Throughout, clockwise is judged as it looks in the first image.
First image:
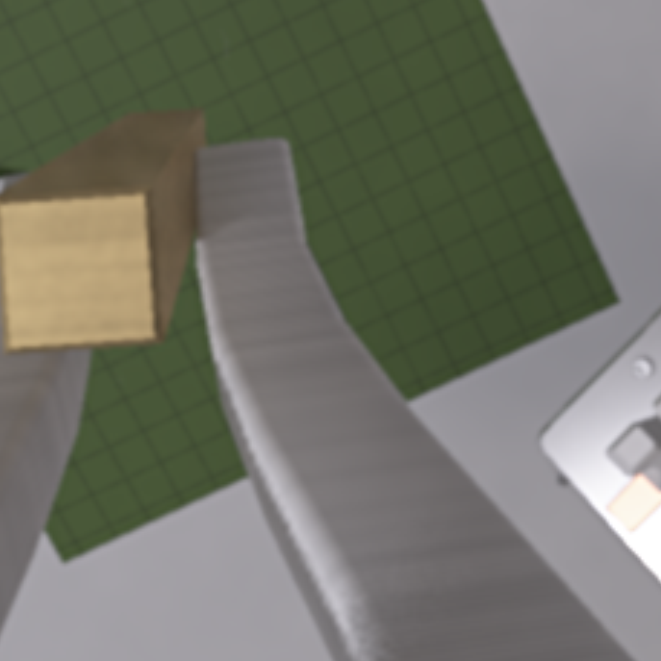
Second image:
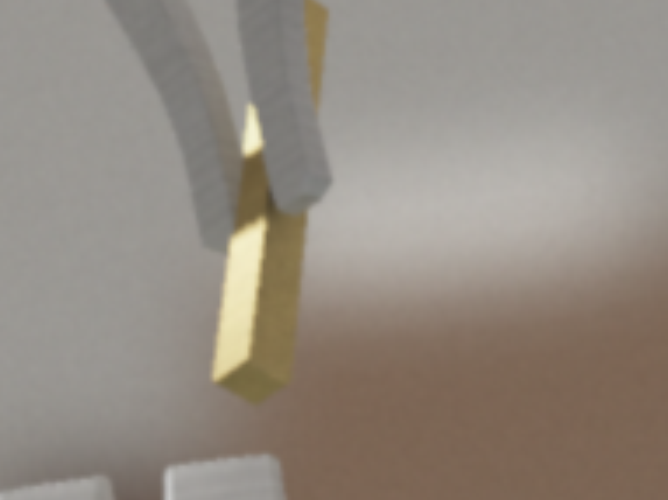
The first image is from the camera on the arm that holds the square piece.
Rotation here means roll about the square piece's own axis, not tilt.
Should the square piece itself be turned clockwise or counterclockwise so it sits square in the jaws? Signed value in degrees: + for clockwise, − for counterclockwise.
-4.2
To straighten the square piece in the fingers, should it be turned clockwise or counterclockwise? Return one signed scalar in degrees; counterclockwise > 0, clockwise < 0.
4.2
